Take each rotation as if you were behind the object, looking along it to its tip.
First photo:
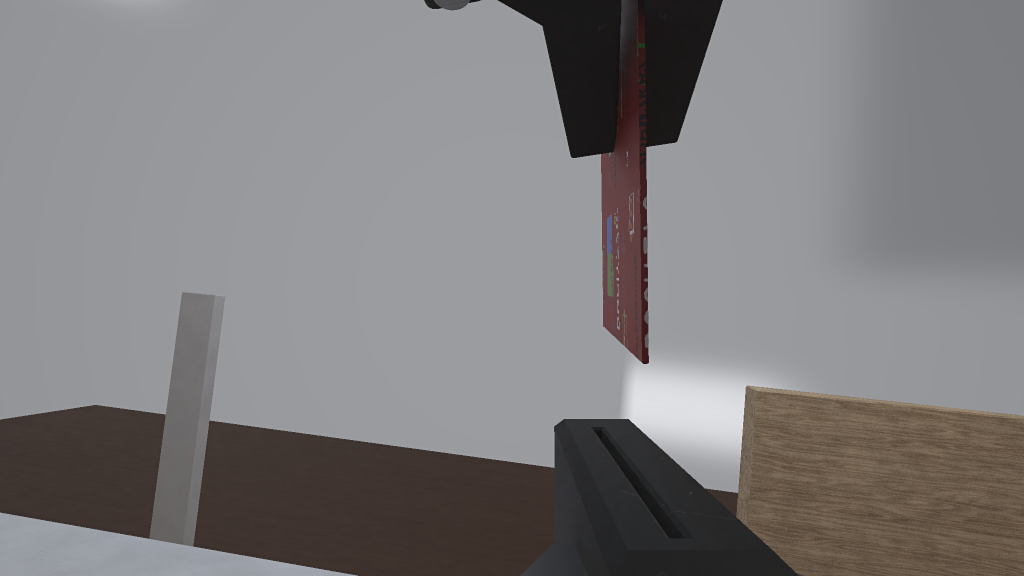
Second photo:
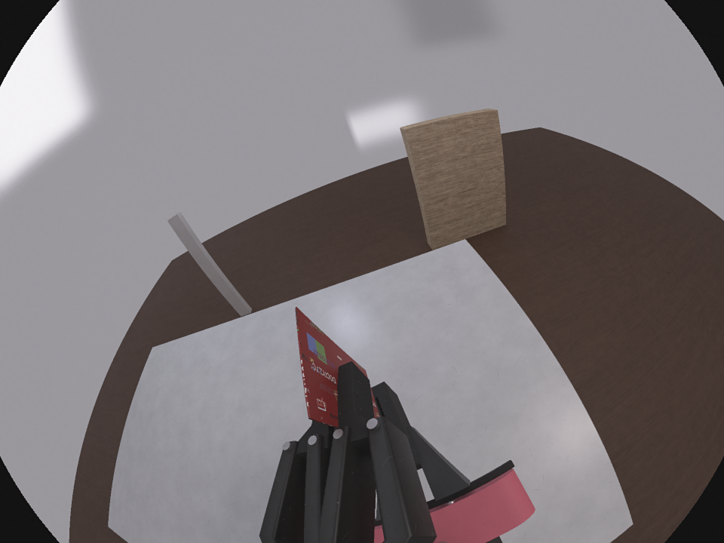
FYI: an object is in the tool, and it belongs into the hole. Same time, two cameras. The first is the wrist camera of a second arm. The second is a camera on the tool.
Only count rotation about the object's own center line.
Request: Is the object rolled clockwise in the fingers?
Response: No
